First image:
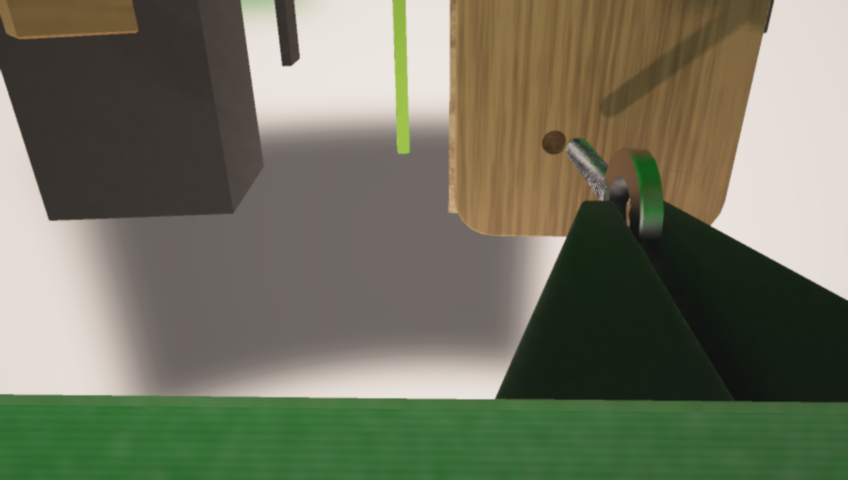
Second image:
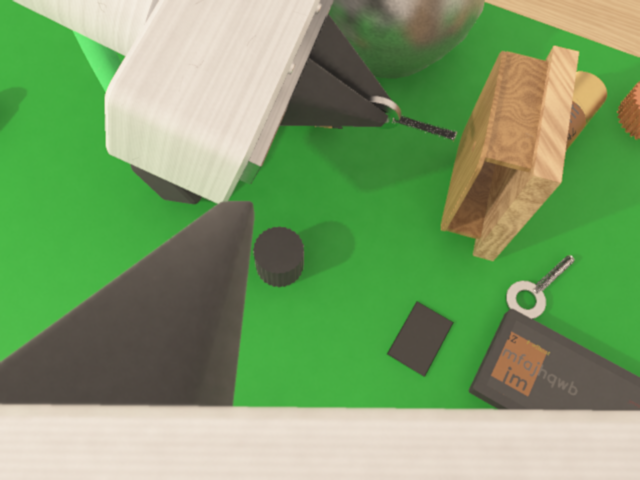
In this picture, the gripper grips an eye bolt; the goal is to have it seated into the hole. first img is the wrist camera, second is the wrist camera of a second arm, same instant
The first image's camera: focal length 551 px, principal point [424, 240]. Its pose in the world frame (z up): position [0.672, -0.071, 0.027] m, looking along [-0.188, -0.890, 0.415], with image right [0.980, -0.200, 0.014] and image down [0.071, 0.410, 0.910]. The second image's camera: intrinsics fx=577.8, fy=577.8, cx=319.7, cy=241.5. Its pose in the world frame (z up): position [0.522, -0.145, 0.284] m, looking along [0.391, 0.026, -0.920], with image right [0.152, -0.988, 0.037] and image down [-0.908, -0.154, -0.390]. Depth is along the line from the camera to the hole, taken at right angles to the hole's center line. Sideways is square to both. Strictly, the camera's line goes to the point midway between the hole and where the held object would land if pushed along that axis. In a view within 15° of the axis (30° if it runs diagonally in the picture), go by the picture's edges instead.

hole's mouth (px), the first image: [554, 142]
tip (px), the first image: [577, 148]
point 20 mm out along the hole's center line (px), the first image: [568, 168]
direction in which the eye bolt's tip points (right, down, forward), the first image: [0.03, -0.43, 0.90]
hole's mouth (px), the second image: [474, 146]
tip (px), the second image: [455, 136]
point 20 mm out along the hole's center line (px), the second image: [431, 135]
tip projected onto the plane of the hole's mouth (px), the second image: [474, 141]
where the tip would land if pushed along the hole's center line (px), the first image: [570, 137]
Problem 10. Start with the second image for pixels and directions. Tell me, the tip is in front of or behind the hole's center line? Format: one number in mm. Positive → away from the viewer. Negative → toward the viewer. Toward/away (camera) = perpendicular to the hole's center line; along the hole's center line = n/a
3.0
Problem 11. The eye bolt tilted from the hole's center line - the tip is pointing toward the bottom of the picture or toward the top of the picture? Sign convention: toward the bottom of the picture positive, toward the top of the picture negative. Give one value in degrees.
2.4
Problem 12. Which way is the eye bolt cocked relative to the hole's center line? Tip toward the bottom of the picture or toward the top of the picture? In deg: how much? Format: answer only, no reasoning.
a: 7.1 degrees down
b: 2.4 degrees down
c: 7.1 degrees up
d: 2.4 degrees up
b
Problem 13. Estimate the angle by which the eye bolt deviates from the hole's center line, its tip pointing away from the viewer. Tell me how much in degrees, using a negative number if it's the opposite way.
-1.0
